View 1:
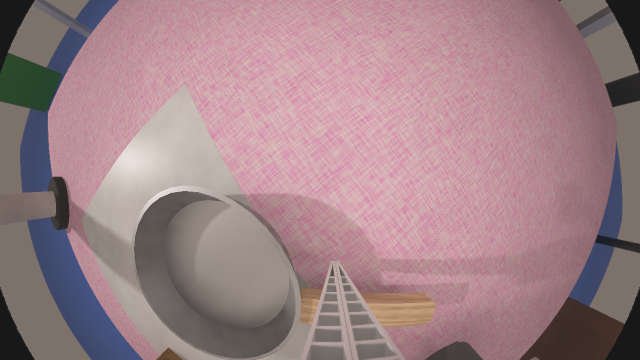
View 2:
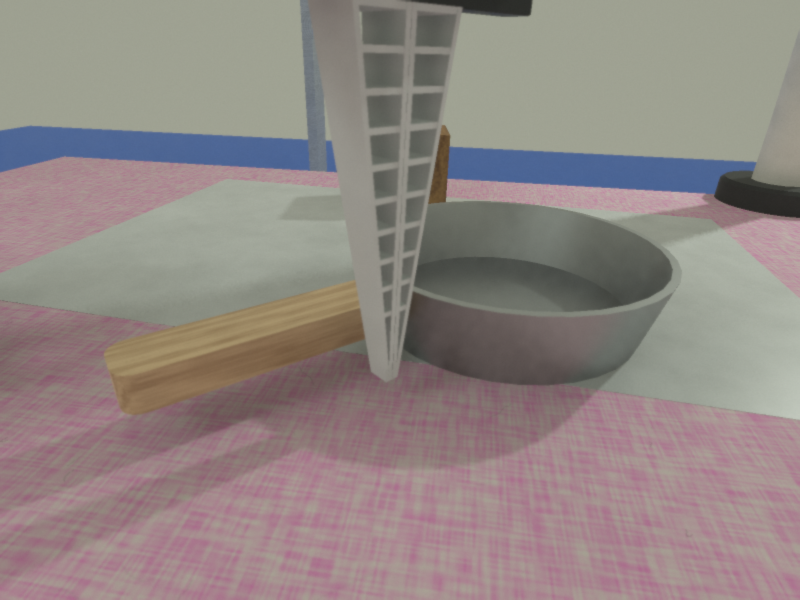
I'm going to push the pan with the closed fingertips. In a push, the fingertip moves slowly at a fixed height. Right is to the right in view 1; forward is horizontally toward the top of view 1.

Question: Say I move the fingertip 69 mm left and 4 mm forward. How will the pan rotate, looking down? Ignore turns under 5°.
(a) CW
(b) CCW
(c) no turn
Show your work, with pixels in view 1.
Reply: The push goes from (334, 266) to (238, 257).
In view 1, it goes mostly left.
The center of mass is at (222, 278).
The push's line passes above the center of mass.
Pushing left, above the center of mass, turns it counterclockwise.
Answer: b

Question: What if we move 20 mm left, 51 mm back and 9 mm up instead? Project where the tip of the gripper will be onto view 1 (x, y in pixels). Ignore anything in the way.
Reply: (307, 329)

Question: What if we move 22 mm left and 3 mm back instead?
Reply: (302, 269)

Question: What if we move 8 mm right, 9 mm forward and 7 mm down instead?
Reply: (344, 250)

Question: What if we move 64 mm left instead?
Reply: (245, 262)

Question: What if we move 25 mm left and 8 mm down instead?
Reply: (299, 261)

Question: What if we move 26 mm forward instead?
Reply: (335, 231)
